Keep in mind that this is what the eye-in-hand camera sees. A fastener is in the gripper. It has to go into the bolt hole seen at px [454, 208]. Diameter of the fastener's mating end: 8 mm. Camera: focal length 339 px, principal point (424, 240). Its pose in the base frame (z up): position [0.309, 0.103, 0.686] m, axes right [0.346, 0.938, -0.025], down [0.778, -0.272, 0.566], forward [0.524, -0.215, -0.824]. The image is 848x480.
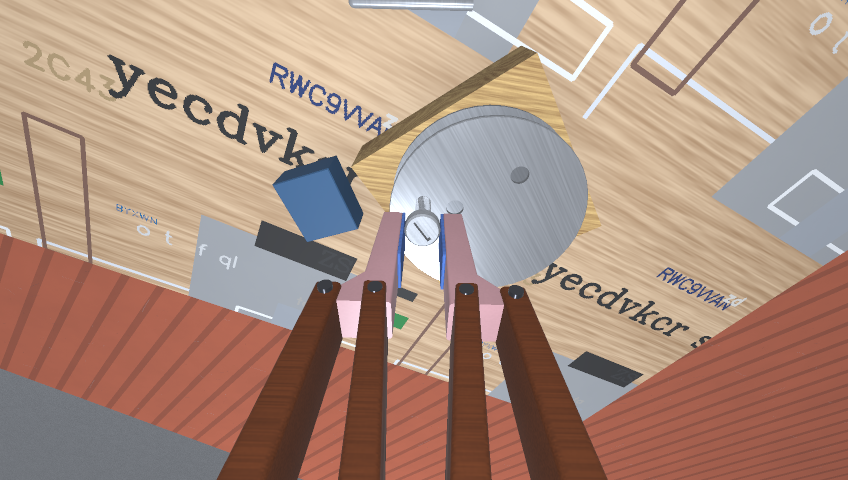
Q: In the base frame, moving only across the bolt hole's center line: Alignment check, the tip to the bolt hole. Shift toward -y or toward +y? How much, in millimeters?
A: 14.1 mm +y
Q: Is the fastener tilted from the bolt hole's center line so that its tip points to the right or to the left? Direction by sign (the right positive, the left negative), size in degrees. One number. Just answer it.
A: -1
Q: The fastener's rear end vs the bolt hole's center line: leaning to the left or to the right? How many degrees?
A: 1° right
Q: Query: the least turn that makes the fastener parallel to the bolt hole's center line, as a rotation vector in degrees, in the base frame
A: [3, 6, 0]
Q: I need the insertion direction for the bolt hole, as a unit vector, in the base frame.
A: [0.00, 0.00, -1.00]
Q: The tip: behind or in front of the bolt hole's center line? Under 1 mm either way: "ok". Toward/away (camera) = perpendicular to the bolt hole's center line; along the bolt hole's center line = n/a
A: in front
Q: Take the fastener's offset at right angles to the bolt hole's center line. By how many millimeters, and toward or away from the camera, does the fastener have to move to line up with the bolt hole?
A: 3.7 mm away from the camera.
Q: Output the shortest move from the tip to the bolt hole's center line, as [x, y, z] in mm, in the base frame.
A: [8.4, 14.1, 0.0]
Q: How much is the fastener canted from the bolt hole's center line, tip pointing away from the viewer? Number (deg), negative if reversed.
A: 7
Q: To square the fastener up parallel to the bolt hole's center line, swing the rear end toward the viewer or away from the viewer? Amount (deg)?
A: 7° away
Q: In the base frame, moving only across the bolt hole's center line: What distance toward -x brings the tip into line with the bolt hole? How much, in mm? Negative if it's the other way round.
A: -8.4
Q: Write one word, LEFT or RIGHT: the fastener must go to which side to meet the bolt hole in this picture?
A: RIGHT
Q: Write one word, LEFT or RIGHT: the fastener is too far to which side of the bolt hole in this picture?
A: LEFT
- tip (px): (423, 203)
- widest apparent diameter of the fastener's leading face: 15 px
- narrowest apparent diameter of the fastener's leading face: 14 px
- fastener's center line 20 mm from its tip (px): (422, 219)
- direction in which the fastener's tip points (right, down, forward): [0.01, -0.46, 0.89]
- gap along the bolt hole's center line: 0.6 mm
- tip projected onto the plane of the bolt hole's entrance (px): (423, 202)
